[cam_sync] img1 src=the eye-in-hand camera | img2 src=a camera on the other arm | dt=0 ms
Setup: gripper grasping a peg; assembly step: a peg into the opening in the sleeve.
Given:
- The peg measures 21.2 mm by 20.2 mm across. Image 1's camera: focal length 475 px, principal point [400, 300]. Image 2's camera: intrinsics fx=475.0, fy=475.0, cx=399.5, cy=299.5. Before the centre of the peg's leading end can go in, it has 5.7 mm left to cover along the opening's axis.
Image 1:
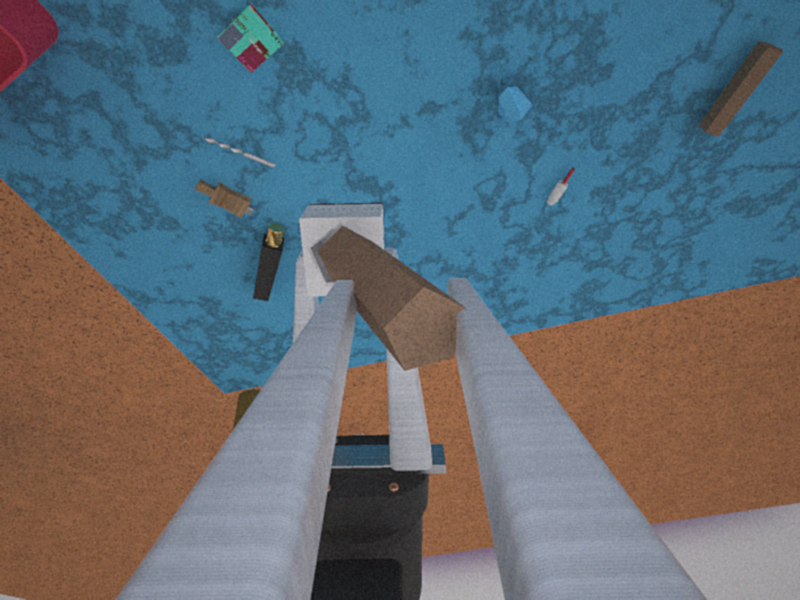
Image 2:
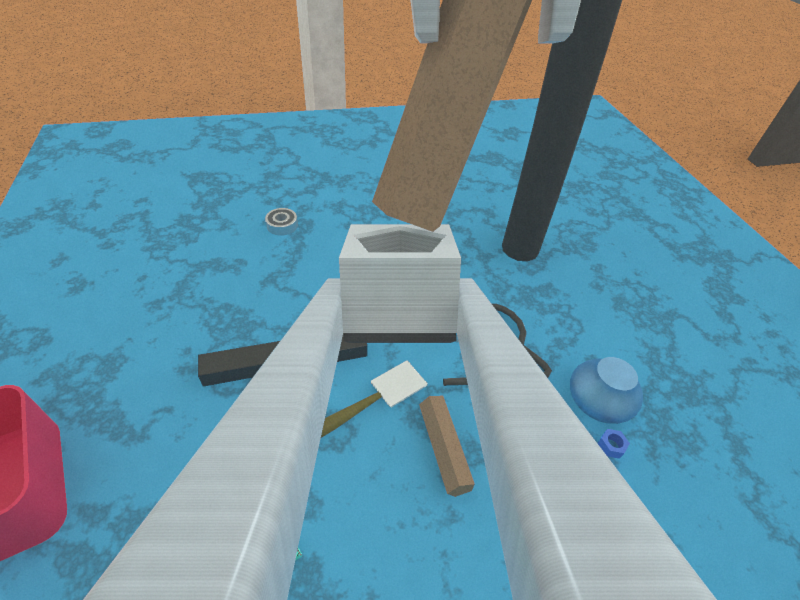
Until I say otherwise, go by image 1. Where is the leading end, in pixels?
[346, 254]

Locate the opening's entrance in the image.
[342, 258]

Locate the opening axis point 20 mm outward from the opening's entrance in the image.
[337, 277]

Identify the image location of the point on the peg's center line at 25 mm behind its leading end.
[365, 273]

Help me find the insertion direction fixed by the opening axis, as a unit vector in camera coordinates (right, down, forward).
[0.00, -0.41, 0.91]

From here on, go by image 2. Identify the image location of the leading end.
[407, 216]

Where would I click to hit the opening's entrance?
[399, 239]

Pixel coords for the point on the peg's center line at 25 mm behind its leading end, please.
[440, 128]

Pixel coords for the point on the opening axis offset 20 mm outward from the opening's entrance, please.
[399, 166]

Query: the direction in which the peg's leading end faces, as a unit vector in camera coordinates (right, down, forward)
[-0.35, 0.88, 0.32]

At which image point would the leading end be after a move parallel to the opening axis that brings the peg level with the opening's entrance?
[407, 236]

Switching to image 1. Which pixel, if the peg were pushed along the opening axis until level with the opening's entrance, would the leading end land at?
[347, 250]

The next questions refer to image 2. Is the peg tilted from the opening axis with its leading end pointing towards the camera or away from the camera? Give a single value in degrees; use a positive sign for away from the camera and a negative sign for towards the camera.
-4

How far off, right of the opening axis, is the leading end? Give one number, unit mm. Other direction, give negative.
2.1

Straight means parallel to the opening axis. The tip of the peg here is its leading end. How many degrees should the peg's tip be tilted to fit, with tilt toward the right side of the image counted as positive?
21°

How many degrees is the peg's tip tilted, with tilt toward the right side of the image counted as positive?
-21°
